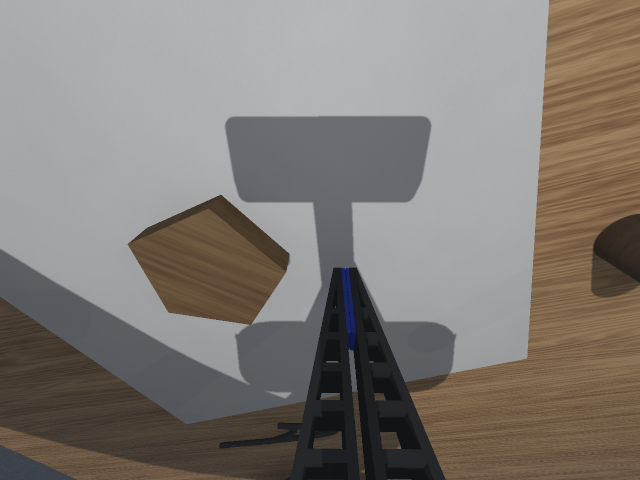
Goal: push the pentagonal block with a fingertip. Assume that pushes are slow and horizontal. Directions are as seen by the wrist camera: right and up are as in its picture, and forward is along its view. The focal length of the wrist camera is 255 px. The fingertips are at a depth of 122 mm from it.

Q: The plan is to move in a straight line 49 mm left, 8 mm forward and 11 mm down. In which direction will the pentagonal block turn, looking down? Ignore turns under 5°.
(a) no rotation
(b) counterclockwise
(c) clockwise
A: c

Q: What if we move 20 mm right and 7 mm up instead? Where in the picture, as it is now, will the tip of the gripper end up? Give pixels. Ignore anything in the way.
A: (387, 262)

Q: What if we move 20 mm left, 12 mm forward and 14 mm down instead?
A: (304, 300)
